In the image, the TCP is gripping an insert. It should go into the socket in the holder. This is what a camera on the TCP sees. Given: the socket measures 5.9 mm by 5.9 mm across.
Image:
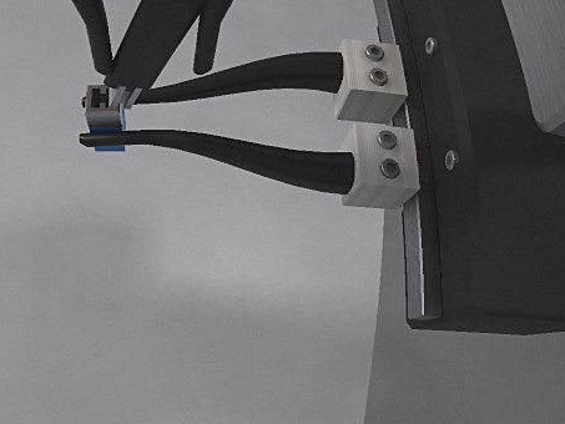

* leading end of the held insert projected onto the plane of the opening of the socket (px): (120, 111)

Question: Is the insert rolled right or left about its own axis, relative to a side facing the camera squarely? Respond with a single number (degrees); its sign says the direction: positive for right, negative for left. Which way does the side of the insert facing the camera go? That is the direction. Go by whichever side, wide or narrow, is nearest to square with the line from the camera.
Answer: 24.1
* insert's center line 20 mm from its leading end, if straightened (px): (112, 54)

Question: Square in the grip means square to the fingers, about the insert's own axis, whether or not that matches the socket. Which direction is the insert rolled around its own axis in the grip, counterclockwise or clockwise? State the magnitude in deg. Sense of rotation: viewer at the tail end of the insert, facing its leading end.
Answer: counterclockwise, 1.5°
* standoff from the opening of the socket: 6.3 mm

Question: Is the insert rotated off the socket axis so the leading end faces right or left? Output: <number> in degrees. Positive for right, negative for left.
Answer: -17.2

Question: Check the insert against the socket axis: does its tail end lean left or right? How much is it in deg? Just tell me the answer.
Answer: right, 17.2°

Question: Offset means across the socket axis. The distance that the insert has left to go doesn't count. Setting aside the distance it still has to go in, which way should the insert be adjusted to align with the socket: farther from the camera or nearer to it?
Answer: Farther
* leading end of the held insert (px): (119, 99)
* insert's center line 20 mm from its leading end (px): (142, 57)
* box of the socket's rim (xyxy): [90, 88, 114, 107]

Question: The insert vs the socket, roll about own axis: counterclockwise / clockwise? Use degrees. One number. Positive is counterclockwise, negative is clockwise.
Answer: 3.2
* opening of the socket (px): (102, 97)

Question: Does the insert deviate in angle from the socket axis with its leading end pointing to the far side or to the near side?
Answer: far side

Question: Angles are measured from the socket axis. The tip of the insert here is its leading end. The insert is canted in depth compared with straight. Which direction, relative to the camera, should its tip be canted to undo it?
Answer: Toward the camera
